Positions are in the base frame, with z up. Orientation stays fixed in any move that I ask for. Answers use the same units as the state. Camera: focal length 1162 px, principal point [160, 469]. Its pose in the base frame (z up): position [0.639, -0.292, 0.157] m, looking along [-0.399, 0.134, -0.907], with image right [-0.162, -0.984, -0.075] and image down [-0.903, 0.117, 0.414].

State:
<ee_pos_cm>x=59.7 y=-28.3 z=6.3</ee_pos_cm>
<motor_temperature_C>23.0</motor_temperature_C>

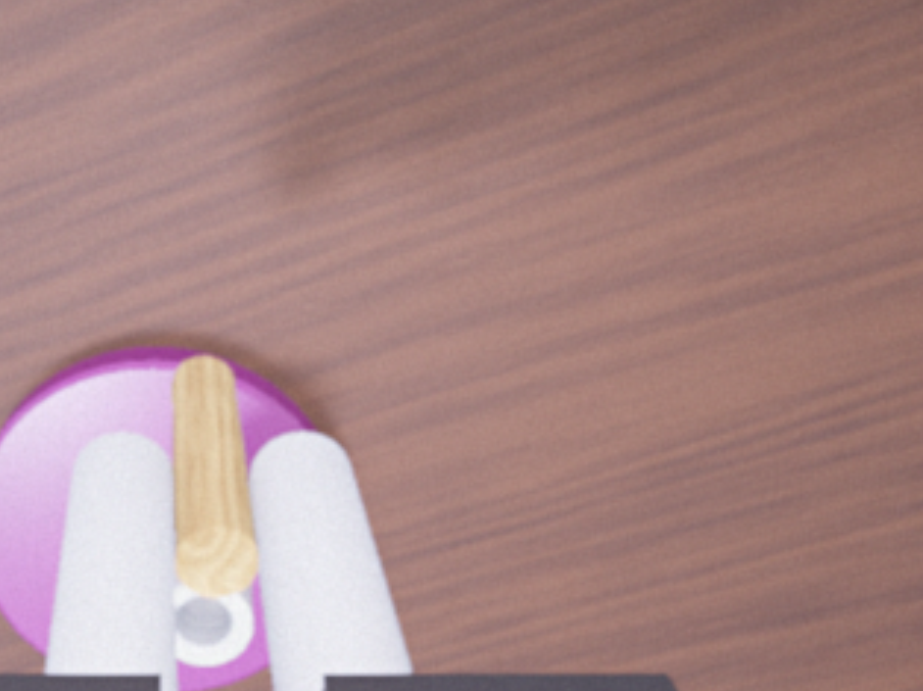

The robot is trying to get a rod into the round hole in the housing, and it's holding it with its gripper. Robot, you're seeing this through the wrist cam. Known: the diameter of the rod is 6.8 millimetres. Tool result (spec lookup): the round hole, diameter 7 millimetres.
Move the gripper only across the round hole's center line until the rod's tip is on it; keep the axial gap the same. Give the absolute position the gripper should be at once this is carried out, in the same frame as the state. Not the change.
x=56.7 y=-27.9 z=6.3
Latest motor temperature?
23.0 C
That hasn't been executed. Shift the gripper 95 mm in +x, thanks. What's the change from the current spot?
x=9.5 y=0.0 z=0.0
